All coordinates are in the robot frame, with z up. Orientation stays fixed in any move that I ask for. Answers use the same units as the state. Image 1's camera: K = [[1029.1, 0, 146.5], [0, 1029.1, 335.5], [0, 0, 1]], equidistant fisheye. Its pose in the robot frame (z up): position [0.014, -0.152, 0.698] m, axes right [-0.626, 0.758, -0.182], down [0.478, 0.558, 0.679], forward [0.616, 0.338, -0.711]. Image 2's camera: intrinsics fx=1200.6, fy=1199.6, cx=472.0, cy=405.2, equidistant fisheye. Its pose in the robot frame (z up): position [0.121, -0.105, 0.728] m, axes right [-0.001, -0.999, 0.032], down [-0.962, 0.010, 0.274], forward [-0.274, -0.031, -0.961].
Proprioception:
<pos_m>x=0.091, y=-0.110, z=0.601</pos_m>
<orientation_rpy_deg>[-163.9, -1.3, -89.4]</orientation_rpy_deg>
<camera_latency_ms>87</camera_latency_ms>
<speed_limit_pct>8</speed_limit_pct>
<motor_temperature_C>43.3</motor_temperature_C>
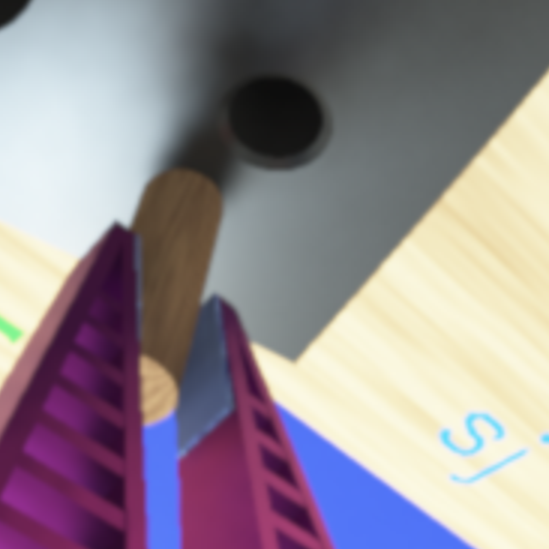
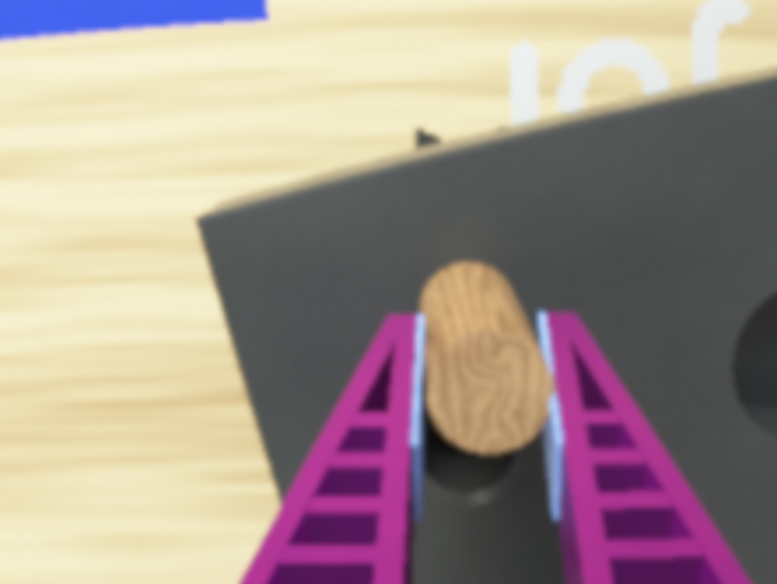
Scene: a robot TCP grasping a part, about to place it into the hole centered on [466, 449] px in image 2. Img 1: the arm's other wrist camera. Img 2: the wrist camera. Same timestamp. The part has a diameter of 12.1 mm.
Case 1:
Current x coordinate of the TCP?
0.091 m
